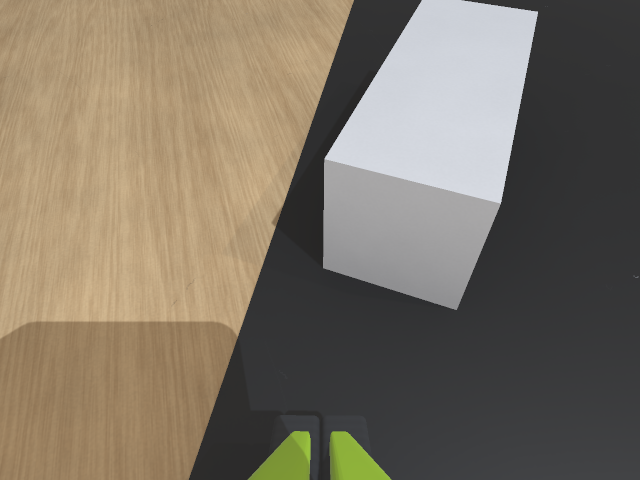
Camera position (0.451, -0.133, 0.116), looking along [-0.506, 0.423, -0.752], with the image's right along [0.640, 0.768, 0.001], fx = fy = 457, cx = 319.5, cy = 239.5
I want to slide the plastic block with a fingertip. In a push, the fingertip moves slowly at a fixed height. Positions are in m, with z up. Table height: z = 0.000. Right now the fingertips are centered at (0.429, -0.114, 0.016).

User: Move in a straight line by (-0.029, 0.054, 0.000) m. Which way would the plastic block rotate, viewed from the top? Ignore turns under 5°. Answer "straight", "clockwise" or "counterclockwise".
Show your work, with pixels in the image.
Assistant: The push goes from (320, 452) to (399, 242).
In the image, it goes mostly up.
The center of mass is at (438, 130). Projected to the push's height, it's at (435, 144).
The push's line passes through the center of mass.
Pushing up, through the center of mass, slides it with almost no turn.
Answer: straight
